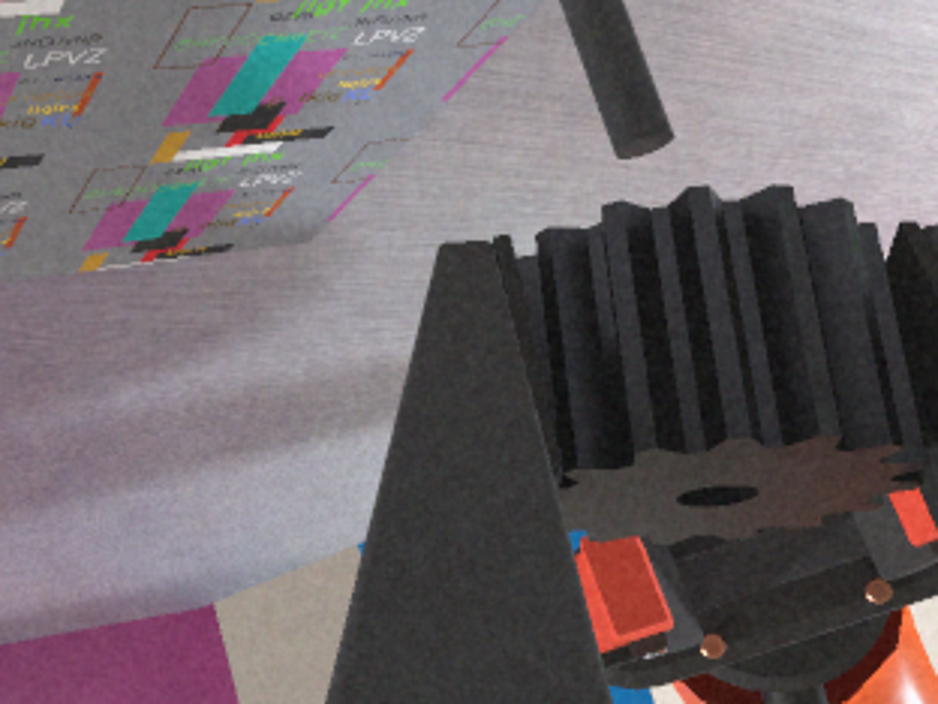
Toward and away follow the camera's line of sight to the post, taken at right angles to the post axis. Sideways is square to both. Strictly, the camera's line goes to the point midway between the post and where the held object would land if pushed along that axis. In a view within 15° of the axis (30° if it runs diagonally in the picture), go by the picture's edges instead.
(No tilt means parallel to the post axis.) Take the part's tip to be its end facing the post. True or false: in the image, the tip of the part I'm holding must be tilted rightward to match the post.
False
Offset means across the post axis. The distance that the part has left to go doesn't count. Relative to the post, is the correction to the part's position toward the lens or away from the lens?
Toward the lens
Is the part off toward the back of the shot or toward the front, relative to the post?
Toward the back
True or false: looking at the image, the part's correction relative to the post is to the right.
True
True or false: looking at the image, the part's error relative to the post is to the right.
False
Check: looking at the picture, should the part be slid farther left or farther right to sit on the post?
Farther right
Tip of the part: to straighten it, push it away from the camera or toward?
Toward
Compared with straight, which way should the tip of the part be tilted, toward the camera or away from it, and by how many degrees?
Toward the camera, 10°
